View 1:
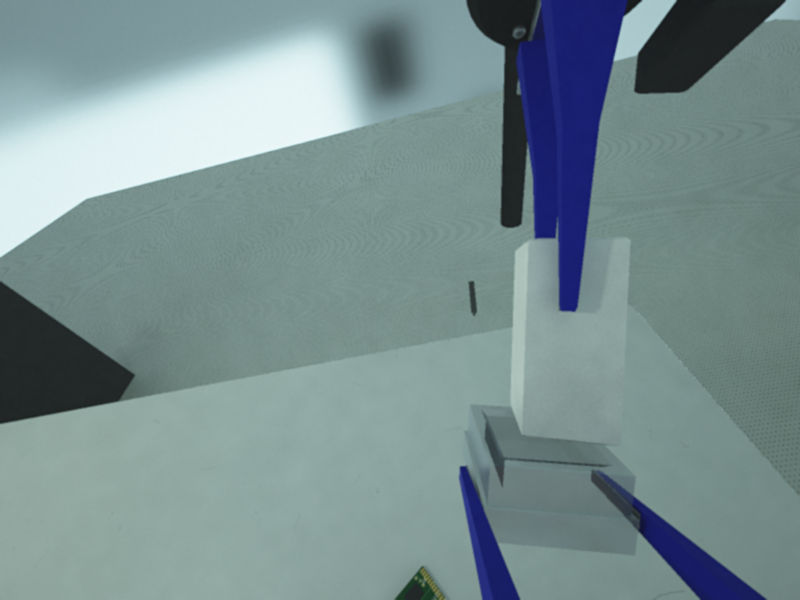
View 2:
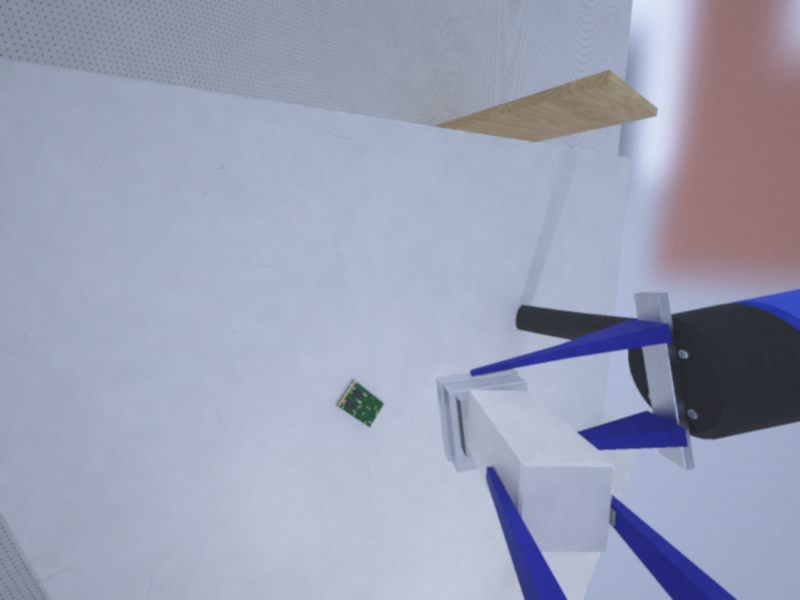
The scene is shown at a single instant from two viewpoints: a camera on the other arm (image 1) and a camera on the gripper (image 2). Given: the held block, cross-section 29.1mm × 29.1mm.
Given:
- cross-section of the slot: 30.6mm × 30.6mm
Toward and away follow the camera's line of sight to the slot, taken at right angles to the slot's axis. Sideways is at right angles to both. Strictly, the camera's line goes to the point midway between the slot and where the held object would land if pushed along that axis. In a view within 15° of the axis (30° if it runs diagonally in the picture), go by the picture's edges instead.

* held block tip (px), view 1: (557, 423)
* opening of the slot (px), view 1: (536, 432)
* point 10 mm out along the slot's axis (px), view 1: (538, 406)
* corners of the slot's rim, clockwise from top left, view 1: (486, 411), (561, 415), (602, 461), (505, 454)
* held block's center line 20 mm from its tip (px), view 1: (559, 369)
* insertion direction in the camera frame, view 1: [-0.03, 0.99, 0.11]
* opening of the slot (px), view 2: (492, 426)
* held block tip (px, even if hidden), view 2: (495, 417)
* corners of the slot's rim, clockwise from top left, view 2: (461, 402), (517, 394), (523, 450), (467, 459)
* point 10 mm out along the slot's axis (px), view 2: (500, 435)
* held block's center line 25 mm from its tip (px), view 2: (514, 442)
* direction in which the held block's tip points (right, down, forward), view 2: [-0.03, -0.06, 1.00]
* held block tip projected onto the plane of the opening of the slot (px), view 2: (492, 414)
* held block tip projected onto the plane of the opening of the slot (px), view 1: (556, 434)
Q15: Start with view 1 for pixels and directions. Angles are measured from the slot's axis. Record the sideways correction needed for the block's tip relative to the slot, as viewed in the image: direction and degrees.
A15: Left, 2.6°
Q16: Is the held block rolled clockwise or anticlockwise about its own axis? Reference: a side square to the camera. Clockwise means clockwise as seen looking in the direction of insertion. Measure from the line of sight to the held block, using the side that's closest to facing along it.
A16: anticlockwise
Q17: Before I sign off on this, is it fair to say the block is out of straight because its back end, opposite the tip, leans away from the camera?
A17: Yes
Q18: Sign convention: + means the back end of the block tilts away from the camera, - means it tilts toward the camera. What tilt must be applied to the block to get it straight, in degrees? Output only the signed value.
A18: -3.1
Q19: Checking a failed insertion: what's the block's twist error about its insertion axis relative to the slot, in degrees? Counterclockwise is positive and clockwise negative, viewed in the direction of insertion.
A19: -8.1°
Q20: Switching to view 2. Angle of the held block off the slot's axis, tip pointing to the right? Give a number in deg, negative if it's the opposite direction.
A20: 3.9
